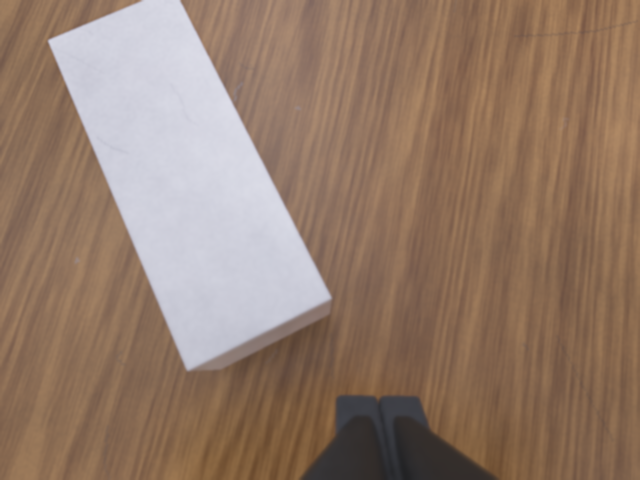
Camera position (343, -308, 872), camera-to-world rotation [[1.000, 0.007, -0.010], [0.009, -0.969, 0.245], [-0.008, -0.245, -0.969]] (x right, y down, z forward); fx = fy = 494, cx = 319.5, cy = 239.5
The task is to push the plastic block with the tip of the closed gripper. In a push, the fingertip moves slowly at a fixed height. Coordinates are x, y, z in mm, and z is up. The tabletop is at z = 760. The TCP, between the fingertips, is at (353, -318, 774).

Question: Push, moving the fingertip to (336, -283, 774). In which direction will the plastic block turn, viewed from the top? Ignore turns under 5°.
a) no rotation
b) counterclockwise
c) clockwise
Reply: b

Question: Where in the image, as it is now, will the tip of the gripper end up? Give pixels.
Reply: (290, 236)

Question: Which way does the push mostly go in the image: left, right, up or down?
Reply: up

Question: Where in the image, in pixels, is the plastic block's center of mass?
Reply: (197, 185)
